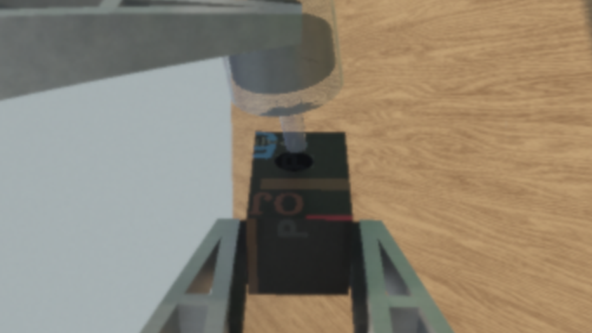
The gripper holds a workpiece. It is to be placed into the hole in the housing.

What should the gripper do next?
Tilt the workpiece's rear end 8° right and 6° farther from the camera, pivoting on its tip. Shift the workpiece 1.6 mm closer to the camera. Then slide it straight in.
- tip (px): (296, 147)
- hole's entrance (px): (294, 161)
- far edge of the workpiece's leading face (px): (296, 141)
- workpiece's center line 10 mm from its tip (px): (288, 100)
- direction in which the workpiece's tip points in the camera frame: [0.15, 0.76, 0.63]
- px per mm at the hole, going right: 5.6
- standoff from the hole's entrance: 2.1 mm
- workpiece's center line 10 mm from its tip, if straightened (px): (296, 96)
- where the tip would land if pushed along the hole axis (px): (296, 157)
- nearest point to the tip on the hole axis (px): (294, 151)
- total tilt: 9°
